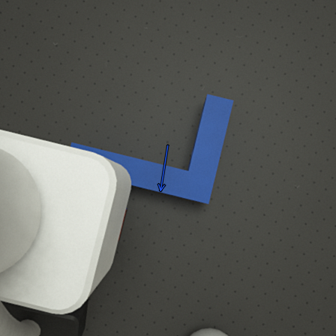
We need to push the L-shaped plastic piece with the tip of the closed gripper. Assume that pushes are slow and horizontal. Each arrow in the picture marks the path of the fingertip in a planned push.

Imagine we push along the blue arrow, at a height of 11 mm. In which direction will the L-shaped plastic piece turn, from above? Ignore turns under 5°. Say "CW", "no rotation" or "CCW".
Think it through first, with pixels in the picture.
The push goes from [167, 145] to [160, 190].
In the picture, it goes mostly down.
The center of mass is at [165, 161].
The push's line passes through the center of mass.
Pushing down, through the center of mass, slides it with almost no turn.
Answer: no rotation
